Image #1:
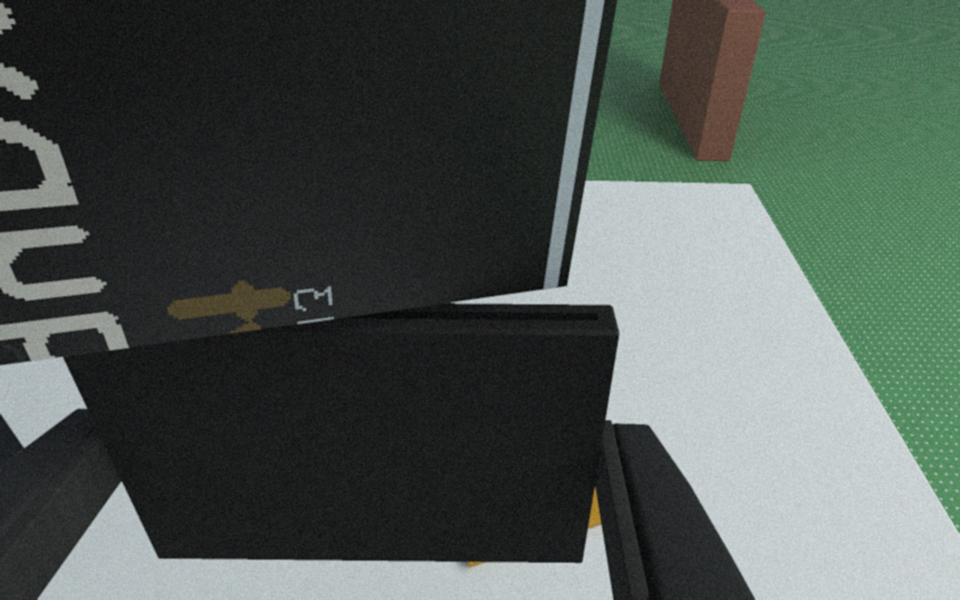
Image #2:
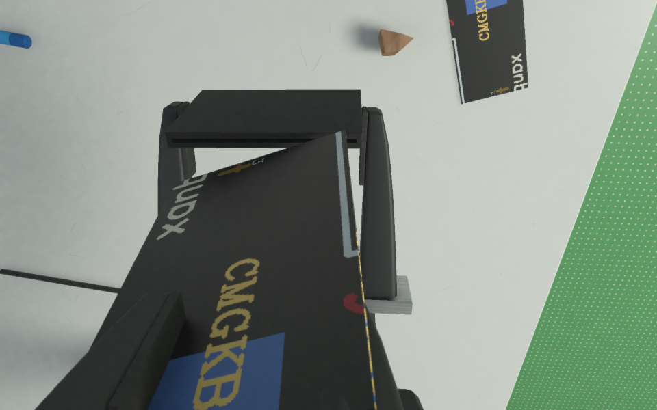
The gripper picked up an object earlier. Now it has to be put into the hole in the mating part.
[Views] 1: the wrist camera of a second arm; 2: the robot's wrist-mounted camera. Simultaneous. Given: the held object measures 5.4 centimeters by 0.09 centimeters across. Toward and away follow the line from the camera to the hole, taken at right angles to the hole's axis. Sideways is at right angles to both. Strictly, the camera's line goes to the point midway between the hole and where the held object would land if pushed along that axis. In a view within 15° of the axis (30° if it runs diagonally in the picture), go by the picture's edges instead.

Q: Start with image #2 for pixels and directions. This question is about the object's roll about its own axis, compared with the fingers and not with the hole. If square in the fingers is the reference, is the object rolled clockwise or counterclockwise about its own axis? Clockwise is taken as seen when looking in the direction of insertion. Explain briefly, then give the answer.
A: Across its leading end, its midline runs from (179, 183) to (340, 132)
Square in the fingers, that would run from (170, 160) to (344, 156)
So it's rolled about 18° counterclockwise
So: counterclockwise
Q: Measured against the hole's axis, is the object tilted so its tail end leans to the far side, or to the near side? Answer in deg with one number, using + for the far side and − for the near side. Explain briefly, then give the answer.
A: If it were straight, the object would be seen about 28° from end-on
It's seen about 29° from end-on
Its tail end leans 29 - 28 = 1° to the far side, so its leading end points to the near side
So: 1
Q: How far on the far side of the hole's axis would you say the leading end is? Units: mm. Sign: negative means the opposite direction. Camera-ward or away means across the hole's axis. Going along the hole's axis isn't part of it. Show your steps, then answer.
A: Image #2: leading end at (257, 158), hole at (263, 140)
Image #1: leading end at (308, 321), hole at (337, 314)
Let g be the gap along the axis, d the offset away from image #2's camera, and s the offset to the right in image #2
s ≈ 0.3 mm
In image #2 it looks 5.5 mm out along the axis: 0.44 g + 0.9 d = 5.5
In image #1 it looks -0.2 mm out along the axis: 0.8 g - 0.46 d - 0.38 s = -0.2
Solving: g = 2.7 mm, d = 4.8 mm
So: 4.8
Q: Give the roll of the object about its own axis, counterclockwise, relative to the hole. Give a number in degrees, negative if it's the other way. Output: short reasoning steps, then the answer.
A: Across its leading end, its midline runs from (179, 183) to (340, 132)
Matched to the hole, that would run from (170, 160) to (344, 156)
So it's rolled about 18° counterclockwise
So: 18
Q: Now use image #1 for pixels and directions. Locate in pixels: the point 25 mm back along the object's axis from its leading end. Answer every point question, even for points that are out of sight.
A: (275, 61)
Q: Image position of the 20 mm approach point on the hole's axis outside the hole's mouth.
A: (309, 131)
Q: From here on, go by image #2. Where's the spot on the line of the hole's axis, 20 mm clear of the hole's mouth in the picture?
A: (250, 172)
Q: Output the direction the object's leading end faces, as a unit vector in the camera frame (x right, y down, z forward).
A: [-0.02, -0.55, 0.83]
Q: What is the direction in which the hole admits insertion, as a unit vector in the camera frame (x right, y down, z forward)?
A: [0.04, -0.53, 0.85]
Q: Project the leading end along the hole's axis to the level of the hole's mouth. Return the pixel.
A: (258, 154)
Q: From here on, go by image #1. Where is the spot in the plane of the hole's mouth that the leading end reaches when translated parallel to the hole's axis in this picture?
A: (311, 341)
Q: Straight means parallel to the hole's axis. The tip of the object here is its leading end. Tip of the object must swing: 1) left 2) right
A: 2
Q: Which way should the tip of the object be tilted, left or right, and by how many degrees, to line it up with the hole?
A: Right, 3 degrees
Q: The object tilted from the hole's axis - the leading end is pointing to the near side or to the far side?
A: far side
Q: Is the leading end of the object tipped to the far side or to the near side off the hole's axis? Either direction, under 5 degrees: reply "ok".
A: ok
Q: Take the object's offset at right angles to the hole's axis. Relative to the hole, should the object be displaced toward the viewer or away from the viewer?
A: Away from the viewer
